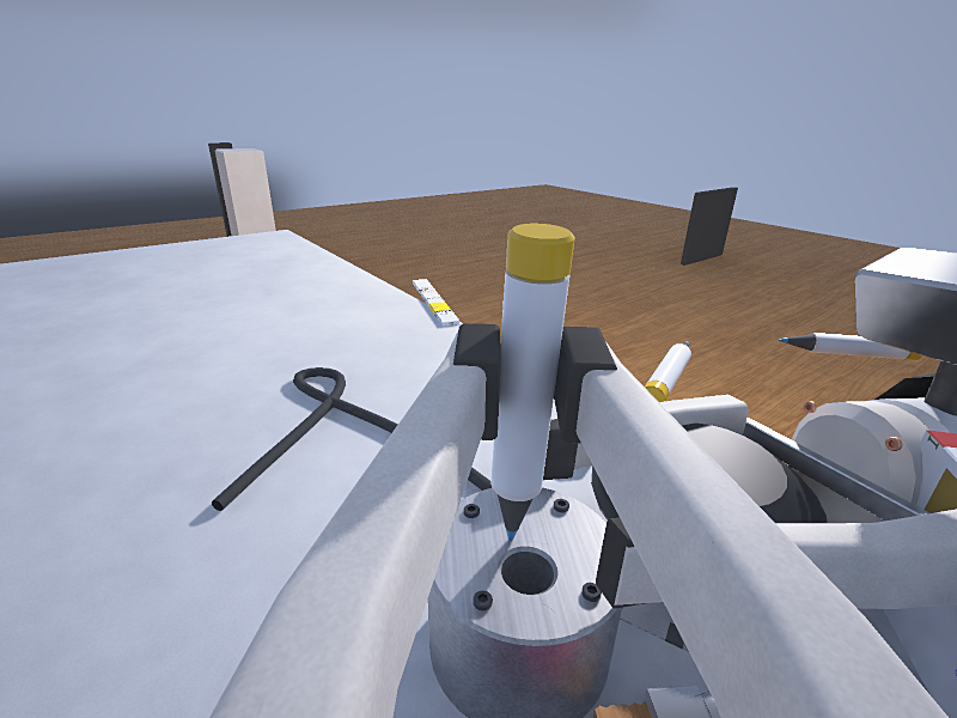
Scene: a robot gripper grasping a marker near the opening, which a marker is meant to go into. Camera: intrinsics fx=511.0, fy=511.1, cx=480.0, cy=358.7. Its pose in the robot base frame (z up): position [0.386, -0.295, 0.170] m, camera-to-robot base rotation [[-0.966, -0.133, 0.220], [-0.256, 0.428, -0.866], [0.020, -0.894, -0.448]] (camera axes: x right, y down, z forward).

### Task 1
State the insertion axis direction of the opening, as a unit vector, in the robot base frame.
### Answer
[0.00, 0.00, -1.00]
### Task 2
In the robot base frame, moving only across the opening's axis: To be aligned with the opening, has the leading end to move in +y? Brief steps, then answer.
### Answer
Move right ≈ 5.9 mm, along [-0.99, -0.13, 0.00]
Move away from the camera ≈ -11.0 mm, along [0.13, -0.99, 0.00]
y: 5.9 × -0.13 + -11.0 × -0.99 = 10.1 mm
Answer: Yes
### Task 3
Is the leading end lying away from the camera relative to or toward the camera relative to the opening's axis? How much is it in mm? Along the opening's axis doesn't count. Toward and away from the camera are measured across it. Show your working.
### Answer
Leading end at (510, 539), opening at (527, 569)
Gap along the axis ≈ 0.2 mm
Pushed straight in, it lands at (510, 539)
Its miss has a component of 27.5 px away from the camera
Scale that way ≈ 2.5 px/mm
Offset = 27.5 / 2.5 = 11.0 mm
Answer: 11.0 mm away
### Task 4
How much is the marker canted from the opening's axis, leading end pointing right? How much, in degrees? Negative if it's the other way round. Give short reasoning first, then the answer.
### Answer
Leading end at (510, 539)
50 mm back along its center line: (523, 411)
If it were straight, that would be at (519, 407)
The difference has a component of 4.8 px right
At about 3.61 px/mm, that's 4.8 / 3.61 = 1.3 mm
Its upper end leans asin(1.3 / 50) = 1° that way, so its leading end points left
Answer: -1
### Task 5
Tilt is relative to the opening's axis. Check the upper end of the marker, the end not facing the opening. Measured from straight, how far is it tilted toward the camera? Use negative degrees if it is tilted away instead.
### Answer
2°
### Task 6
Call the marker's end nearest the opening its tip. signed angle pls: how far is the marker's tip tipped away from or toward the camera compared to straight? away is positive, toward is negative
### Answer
+2°
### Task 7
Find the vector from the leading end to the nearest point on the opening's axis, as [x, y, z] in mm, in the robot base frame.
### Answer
[-7.4, 10.1, 0.0]
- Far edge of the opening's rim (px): (528, 549)
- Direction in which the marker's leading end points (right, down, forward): [-0.04, 0.87, 0.48]
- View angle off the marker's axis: 42°
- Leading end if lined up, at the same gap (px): (527, 569)
